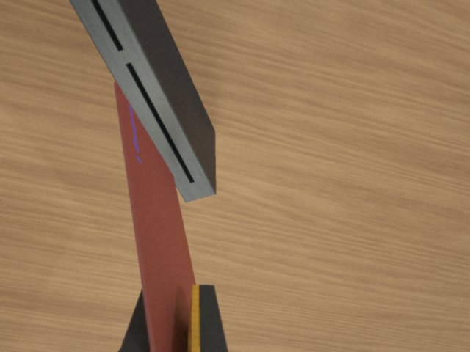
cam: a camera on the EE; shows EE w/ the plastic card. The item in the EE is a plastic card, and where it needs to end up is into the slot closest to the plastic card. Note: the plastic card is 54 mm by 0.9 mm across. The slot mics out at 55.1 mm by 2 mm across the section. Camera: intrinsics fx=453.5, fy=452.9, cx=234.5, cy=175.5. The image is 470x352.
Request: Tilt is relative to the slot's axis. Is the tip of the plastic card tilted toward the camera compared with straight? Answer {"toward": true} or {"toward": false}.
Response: {"toward": true}
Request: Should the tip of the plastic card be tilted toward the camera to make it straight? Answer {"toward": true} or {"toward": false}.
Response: {"toward": false}
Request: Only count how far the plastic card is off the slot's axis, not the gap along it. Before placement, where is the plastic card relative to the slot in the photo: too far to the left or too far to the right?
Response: It's too far to the left.
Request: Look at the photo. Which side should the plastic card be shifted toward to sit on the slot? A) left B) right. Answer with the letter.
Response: B
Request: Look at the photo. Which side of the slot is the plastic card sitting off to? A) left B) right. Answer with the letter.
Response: A
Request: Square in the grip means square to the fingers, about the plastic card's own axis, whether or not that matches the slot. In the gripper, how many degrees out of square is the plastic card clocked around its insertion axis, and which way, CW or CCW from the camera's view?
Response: 19° CCW
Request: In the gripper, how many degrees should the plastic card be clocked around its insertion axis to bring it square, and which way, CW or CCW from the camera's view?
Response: 19° CW
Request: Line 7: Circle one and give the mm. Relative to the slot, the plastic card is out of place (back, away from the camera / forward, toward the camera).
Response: Forward, toward the camera, 4 mm
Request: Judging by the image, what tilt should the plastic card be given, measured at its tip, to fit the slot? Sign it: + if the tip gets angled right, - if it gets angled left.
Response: 15°
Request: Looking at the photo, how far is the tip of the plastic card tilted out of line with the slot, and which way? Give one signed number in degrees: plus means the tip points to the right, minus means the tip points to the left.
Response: -15°
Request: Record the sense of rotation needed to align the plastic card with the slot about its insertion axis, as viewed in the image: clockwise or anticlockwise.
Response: anticlockwise
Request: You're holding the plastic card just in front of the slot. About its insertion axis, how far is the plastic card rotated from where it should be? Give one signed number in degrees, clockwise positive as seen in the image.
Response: +5°
